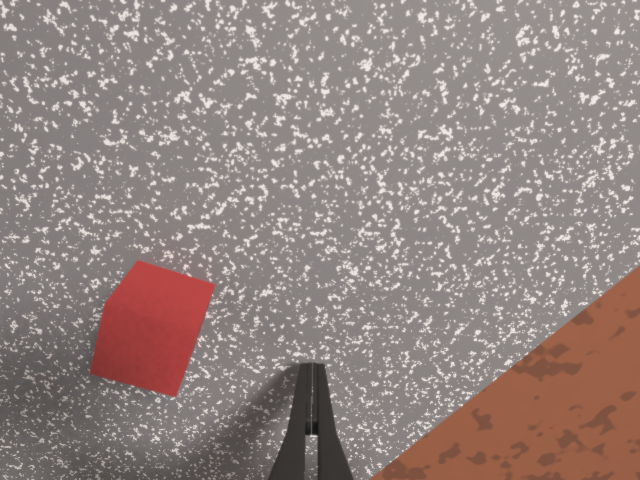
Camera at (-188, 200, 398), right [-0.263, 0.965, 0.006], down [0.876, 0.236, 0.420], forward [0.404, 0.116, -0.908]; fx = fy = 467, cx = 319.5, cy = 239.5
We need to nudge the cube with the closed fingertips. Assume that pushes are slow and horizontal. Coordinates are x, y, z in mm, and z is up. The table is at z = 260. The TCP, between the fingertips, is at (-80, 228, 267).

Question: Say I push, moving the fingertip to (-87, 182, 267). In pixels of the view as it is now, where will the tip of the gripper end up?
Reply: (187, 324)

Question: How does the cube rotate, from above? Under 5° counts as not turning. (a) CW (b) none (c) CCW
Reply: b
